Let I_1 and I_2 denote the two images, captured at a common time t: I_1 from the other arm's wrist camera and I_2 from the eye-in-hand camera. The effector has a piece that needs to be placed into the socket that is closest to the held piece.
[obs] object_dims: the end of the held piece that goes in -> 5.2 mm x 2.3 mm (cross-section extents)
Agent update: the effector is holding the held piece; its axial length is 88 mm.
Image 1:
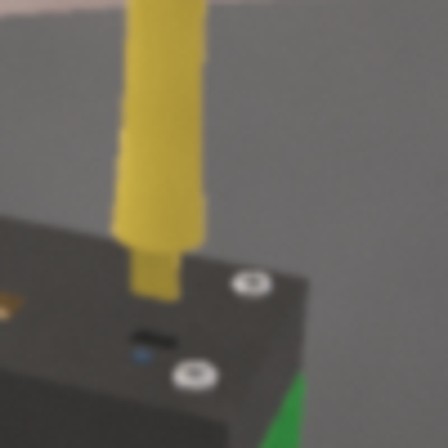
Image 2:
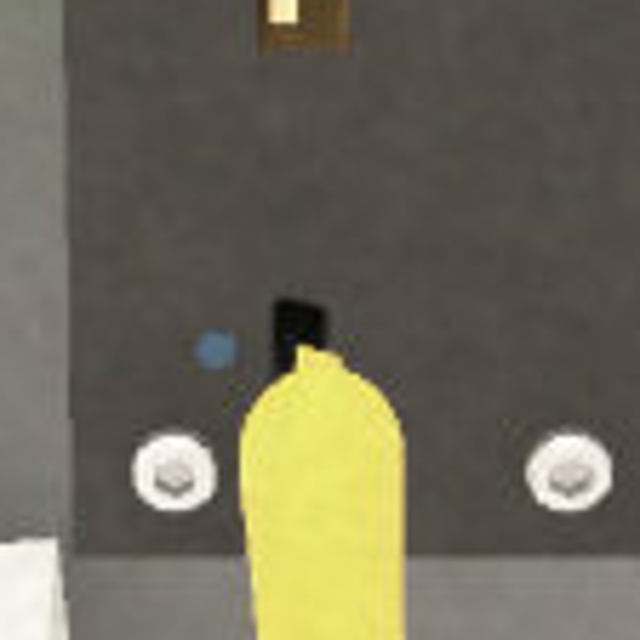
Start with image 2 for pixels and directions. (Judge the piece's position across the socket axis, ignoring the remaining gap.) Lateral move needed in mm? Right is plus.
-0.8 mm

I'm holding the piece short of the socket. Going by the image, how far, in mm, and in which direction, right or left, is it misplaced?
0.8 mm, right
